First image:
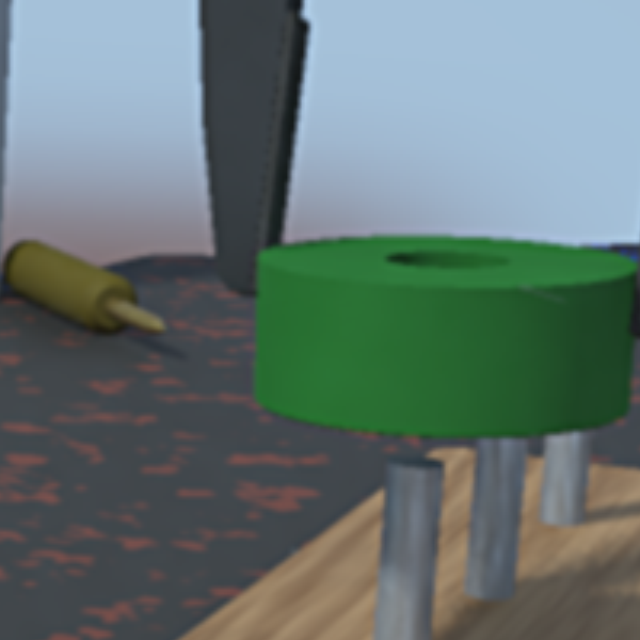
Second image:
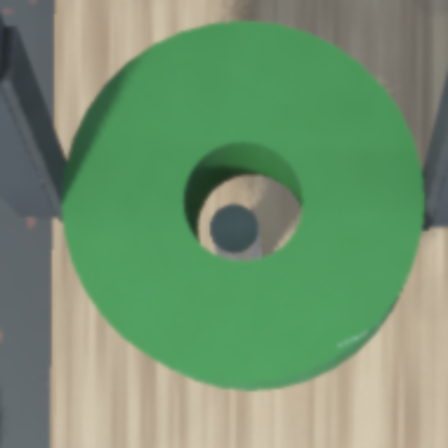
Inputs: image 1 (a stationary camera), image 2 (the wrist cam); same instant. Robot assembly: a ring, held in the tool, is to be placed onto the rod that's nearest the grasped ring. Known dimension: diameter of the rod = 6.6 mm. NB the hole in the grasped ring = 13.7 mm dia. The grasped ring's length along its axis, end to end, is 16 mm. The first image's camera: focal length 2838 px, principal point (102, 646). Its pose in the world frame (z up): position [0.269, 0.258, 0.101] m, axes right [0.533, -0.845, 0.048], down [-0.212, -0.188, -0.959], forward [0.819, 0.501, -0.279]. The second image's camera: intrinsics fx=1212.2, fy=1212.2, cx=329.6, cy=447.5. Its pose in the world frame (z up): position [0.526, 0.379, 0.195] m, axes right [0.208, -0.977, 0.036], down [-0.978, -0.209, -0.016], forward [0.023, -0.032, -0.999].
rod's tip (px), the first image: (416, 461)
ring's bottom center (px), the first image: (440, 402)
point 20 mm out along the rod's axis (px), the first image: (430, 285)
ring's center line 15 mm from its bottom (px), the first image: (446, 268)
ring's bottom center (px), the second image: (252, 228)
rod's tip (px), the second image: (234, 228)
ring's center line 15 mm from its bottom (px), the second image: (243, 203)
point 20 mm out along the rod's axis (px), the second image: (226, 194)
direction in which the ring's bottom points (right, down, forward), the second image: [0.00, 0.01, 1.00]
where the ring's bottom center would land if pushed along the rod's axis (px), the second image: (253, 239)
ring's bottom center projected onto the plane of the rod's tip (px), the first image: (435, 466)

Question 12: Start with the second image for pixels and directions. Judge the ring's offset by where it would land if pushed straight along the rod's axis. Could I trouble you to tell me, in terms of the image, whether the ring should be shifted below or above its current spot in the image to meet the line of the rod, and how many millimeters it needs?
Above, 1.4 mm

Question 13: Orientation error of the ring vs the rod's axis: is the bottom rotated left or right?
right

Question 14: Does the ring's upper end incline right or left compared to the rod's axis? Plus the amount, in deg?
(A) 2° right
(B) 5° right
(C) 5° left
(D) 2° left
D

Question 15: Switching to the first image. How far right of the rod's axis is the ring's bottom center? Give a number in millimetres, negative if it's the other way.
2.2

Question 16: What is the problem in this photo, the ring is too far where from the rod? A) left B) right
B
